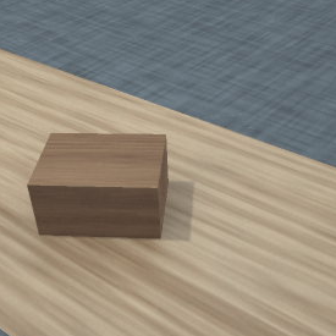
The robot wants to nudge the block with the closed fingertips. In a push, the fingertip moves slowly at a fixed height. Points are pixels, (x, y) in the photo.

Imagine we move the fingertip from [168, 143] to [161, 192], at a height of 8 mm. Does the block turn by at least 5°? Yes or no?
Yes

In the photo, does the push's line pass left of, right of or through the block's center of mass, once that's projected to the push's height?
Right of it

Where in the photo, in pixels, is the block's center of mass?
[103, 183]

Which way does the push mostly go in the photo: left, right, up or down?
down
